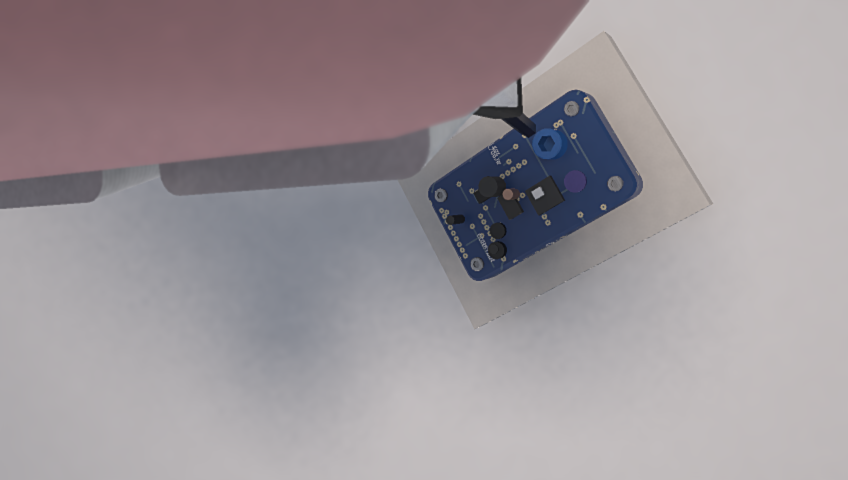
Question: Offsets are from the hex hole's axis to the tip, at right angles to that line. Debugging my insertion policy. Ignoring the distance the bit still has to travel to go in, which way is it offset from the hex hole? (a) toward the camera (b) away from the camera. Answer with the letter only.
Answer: a
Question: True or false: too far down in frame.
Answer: False
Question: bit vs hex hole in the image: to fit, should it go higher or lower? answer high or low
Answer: low
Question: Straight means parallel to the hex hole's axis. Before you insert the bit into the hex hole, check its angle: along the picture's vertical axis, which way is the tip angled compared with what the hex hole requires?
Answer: Down
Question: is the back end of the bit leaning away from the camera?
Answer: no
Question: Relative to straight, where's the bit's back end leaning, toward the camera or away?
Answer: It's leaning toward the camera.
